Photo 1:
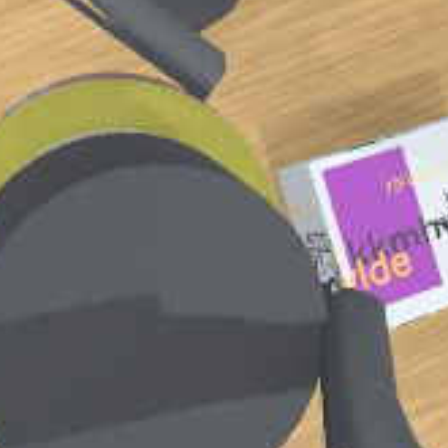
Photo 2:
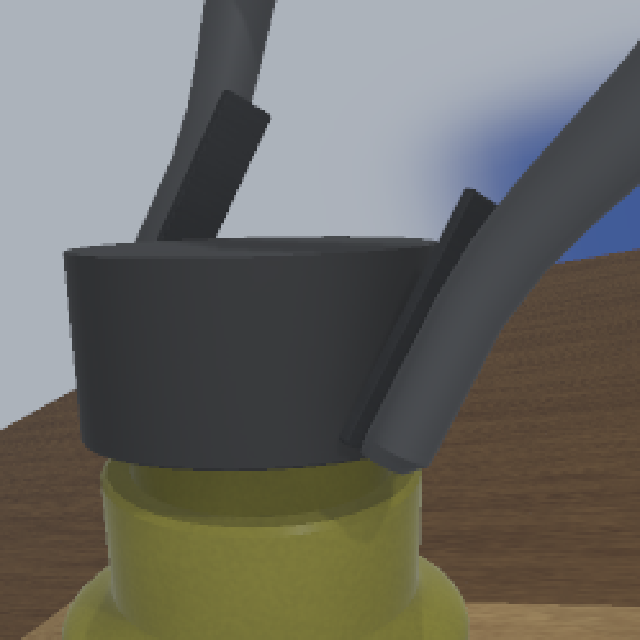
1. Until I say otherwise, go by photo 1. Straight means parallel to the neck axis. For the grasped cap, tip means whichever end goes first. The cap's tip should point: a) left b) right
b

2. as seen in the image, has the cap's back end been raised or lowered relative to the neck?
it's been lowered.
